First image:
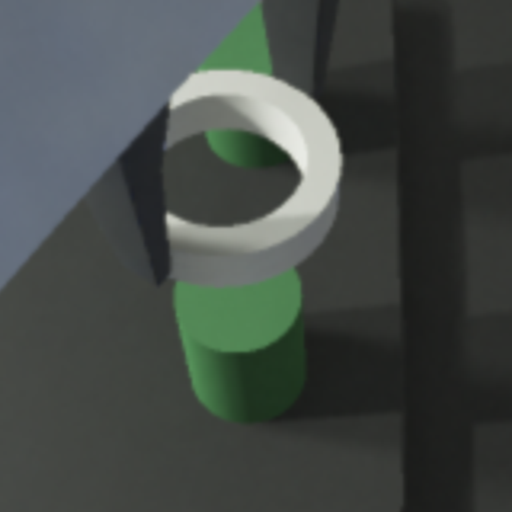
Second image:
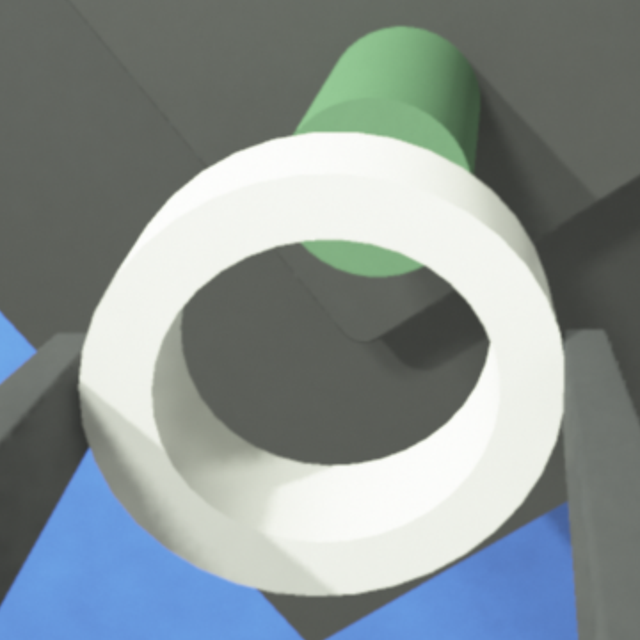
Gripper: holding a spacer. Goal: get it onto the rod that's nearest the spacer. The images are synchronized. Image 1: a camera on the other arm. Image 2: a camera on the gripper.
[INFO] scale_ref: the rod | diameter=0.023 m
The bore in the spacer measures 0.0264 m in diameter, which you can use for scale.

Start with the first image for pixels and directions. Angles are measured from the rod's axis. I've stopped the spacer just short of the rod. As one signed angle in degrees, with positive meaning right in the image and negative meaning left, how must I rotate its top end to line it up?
-3°
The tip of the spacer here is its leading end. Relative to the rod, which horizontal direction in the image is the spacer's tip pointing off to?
Left
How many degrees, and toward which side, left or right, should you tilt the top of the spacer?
3 degrees, left
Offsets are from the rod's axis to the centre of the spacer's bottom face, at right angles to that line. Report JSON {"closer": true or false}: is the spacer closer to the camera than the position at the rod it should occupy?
{"closer": false}
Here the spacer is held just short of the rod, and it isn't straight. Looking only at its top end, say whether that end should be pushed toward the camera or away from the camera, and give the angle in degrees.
Toward the camera, 4°
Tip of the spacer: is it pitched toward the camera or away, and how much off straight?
Toward, 4°
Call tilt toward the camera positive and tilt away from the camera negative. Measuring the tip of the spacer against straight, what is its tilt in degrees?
+4°
